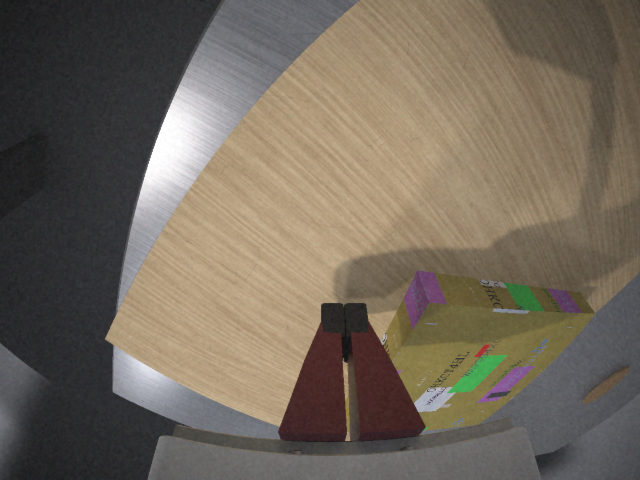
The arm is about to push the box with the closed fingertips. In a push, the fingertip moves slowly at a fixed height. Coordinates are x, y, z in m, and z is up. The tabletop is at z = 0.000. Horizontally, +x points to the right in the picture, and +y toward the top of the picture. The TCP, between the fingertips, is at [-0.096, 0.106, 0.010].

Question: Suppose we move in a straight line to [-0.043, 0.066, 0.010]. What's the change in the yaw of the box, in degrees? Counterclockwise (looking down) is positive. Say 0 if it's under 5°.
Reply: 0
